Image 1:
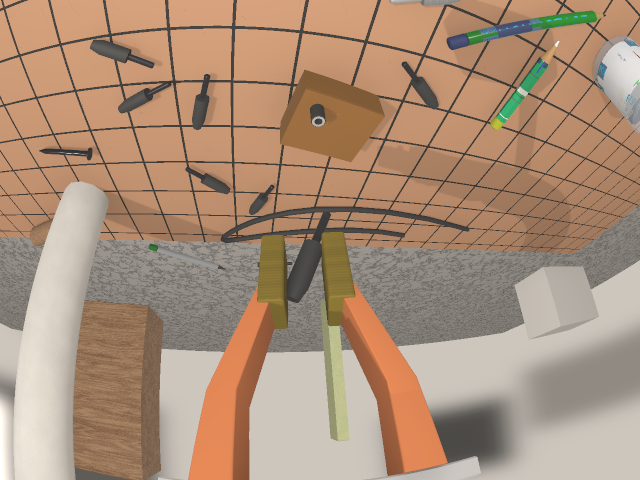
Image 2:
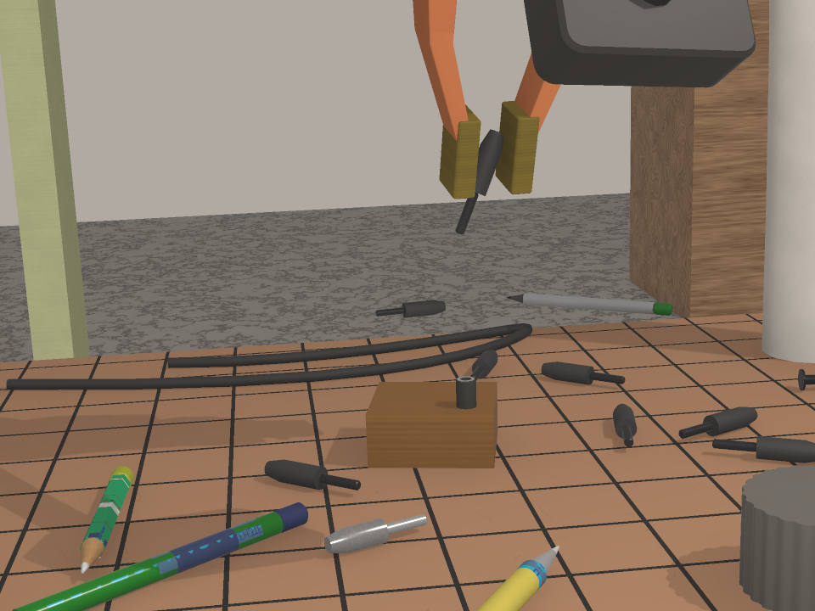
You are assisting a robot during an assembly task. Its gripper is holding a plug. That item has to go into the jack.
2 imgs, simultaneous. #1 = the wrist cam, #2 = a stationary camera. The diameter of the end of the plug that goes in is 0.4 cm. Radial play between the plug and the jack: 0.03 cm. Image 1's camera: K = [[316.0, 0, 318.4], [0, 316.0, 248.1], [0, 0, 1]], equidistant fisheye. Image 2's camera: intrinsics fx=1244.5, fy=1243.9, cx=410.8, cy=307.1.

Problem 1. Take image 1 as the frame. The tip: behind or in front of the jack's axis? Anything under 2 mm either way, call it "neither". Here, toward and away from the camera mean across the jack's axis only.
behind
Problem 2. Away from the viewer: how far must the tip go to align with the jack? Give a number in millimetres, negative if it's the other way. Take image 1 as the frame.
-4
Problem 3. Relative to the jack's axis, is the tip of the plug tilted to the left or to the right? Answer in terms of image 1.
right
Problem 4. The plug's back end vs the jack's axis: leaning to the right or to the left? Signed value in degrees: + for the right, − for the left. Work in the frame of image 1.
-23
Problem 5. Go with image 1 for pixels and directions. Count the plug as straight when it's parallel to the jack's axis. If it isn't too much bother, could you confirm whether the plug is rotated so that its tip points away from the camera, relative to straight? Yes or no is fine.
Yes
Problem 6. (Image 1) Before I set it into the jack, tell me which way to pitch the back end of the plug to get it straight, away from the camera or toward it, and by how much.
Away from the camera by 2°
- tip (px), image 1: (327, 213)
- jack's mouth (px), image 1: (318, 121)
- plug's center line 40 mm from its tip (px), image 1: (295, 290)
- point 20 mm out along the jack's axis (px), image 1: (321, 145)
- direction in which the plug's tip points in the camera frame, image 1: [0.33, -0.83, 0.44]
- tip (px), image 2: (459, 233)
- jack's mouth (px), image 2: (465, 378)
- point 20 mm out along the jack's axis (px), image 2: (464, 332)
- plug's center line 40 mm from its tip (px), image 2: (493, 141)
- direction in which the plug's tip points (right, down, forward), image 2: [-0.35, 0.93, 0.10]
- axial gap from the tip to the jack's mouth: 61 mm
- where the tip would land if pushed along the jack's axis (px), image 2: (462, 376)
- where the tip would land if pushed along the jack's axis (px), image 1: (318, 127)
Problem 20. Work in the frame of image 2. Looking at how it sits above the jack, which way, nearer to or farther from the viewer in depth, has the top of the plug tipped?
Away from the viewer
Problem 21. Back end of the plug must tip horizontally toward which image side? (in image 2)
Left
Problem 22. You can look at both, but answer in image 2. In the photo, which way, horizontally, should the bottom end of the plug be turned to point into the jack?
Right
